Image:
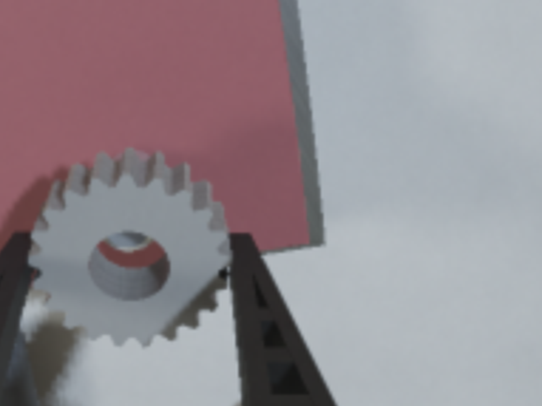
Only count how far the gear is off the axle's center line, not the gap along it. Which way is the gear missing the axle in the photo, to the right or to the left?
It's missing it to the right.

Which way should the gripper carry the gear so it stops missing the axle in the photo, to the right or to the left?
It should carry it to the left.

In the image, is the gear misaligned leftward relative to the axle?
No
